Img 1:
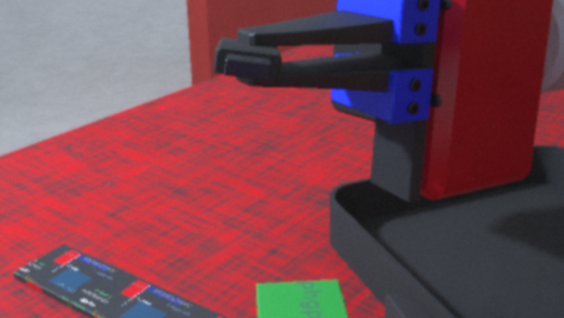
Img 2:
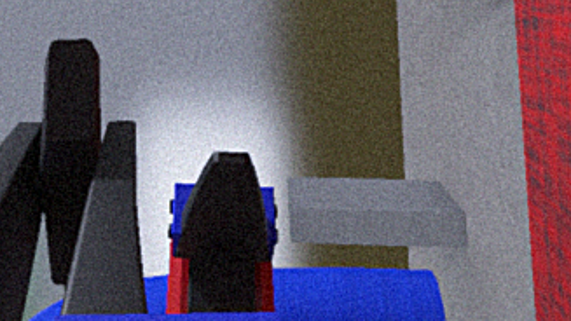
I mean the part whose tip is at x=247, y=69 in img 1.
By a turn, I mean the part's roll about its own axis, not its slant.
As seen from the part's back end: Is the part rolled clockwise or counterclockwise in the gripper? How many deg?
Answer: counterclockwise, 5 deg
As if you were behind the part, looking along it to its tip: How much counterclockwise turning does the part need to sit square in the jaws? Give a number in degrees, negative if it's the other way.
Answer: -5
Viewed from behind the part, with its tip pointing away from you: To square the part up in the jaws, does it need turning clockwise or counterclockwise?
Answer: clockwise
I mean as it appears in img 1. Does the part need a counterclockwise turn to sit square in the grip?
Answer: yes
